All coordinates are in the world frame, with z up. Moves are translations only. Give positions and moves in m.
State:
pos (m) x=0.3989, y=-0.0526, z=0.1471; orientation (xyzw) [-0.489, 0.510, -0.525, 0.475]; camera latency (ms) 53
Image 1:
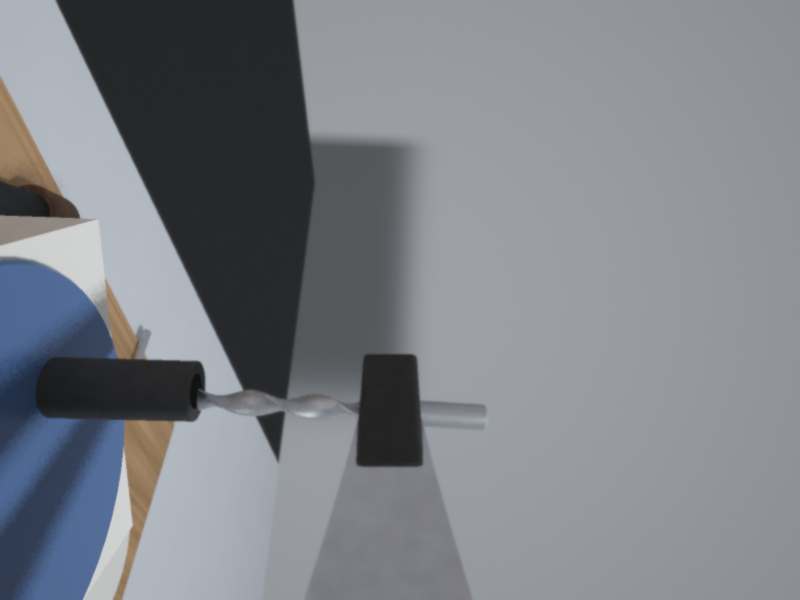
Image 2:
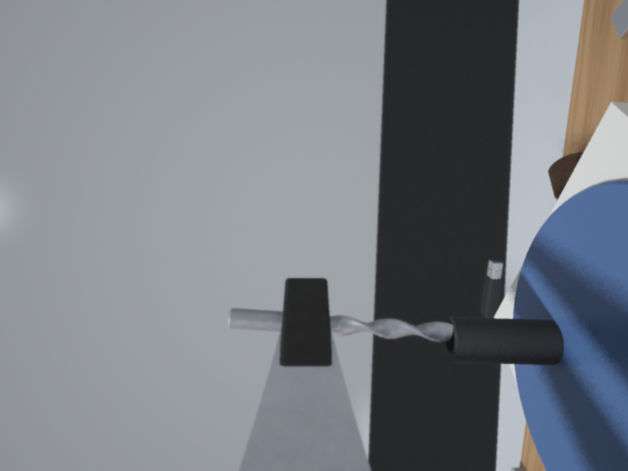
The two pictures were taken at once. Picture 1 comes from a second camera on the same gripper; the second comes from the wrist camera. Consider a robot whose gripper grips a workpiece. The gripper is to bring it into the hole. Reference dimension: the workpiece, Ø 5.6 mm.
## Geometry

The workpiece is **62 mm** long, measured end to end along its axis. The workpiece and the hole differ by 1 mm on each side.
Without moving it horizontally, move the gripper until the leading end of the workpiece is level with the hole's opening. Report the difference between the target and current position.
x=0.0000, y=0.0000, z=-0.0003

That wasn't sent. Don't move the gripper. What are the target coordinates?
x=0.3989, y=-0.0526, z=0.1471

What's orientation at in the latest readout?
[-0.489, 0.510, -0.525, 0.475]
